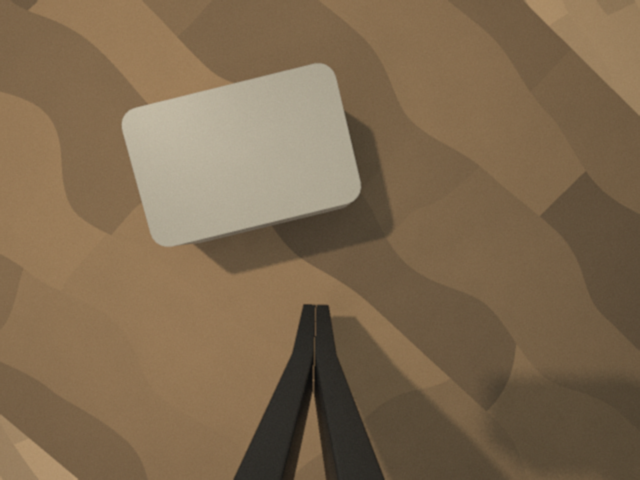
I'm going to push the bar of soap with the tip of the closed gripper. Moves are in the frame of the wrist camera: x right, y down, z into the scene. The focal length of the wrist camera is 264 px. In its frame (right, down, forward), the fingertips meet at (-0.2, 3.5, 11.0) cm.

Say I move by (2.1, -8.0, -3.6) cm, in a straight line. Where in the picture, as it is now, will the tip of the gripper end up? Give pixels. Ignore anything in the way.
(388, 79)

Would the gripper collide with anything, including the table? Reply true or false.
false

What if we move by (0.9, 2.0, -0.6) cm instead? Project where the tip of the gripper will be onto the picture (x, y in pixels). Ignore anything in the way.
(337, 379)

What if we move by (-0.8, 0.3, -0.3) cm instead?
(295, 333)
